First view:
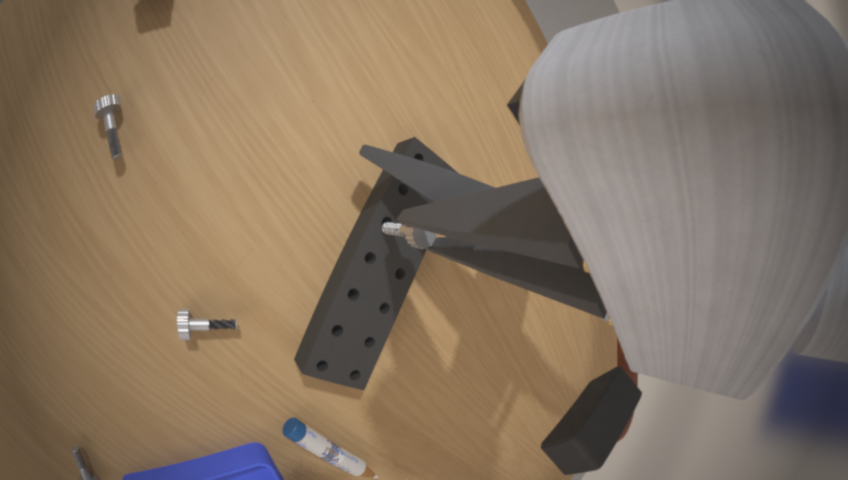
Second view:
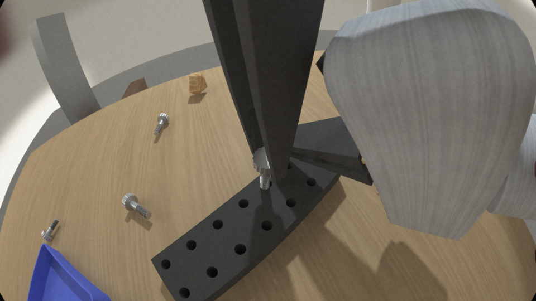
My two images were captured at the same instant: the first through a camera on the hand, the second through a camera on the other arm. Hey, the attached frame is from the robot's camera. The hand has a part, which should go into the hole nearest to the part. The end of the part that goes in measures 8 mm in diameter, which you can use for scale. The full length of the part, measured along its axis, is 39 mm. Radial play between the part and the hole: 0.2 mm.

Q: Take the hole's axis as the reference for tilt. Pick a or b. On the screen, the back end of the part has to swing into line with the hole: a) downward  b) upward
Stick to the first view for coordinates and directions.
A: b

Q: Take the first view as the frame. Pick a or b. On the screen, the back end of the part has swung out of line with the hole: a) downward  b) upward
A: a

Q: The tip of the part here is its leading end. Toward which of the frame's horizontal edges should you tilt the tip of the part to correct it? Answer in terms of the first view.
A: Toward the bottom edge

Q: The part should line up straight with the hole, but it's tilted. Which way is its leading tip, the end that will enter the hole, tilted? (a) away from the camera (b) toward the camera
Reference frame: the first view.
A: b

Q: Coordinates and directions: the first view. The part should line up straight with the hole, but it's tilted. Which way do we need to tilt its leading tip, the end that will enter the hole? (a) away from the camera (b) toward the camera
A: a

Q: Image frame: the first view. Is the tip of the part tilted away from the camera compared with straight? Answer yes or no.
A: no

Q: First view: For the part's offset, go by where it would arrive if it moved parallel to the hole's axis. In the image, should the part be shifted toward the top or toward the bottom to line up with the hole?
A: Toward the top

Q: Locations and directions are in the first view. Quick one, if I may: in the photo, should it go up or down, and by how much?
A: Up, 3.7 mm
